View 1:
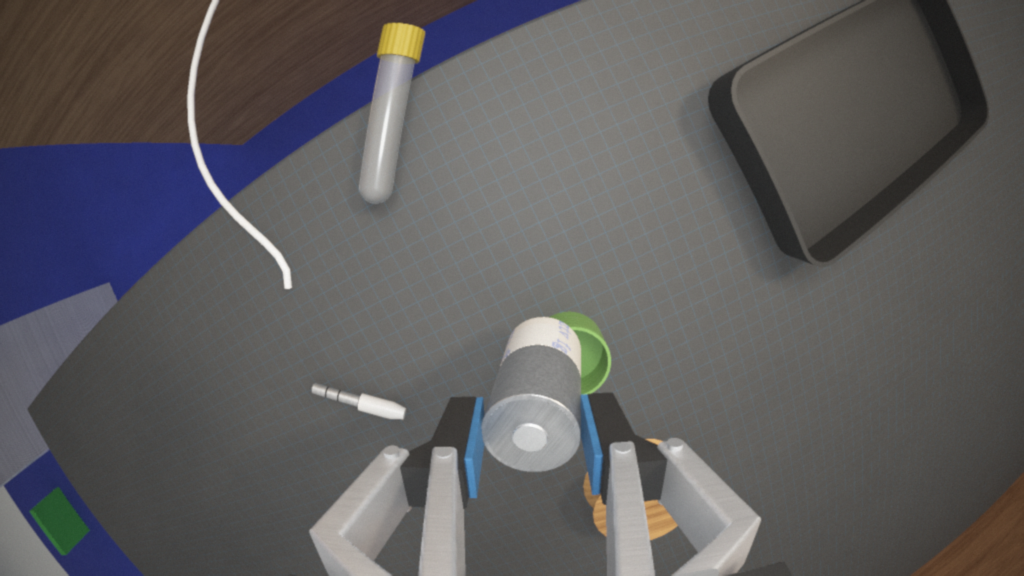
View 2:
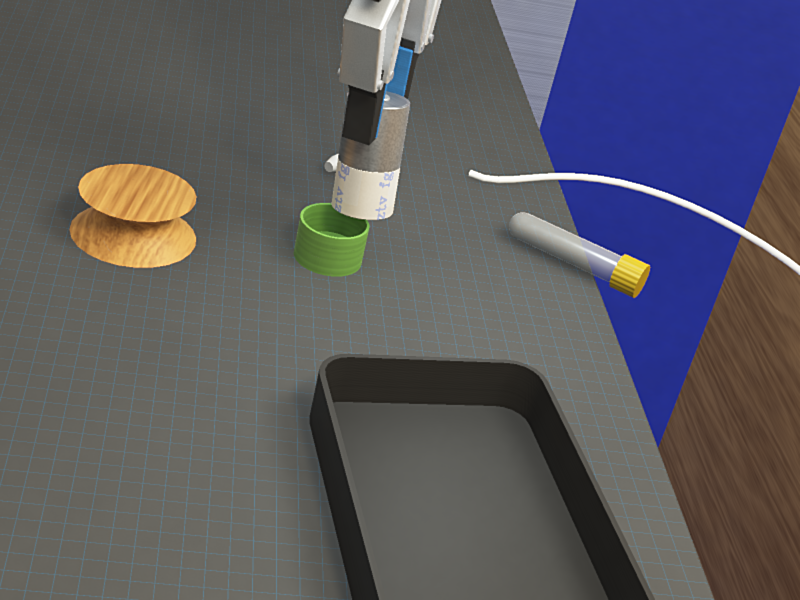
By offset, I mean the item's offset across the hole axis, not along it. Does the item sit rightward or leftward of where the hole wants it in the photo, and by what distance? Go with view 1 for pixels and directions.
Leftward, 11.6 mm

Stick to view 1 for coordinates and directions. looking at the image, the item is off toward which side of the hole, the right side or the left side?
the left side

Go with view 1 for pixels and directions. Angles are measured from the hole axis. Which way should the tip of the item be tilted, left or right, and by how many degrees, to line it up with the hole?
Left, 7 degrees

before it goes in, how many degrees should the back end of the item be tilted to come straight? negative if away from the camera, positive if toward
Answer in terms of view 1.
+4°

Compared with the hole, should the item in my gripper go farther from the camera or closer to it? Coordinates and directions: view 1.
It should go farther from the camera.
